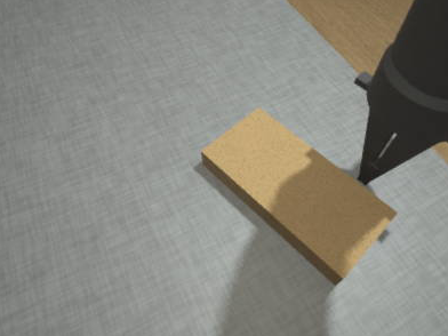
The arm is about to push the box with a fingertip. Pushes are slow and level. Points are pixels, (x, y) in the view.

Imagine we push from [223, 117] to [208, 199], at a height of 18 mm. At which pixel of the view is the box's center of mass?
[292, 186]

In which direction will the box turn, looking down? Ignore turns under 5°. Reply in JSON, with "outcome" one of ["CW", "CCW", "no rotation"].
{"outcome": "CCW"}
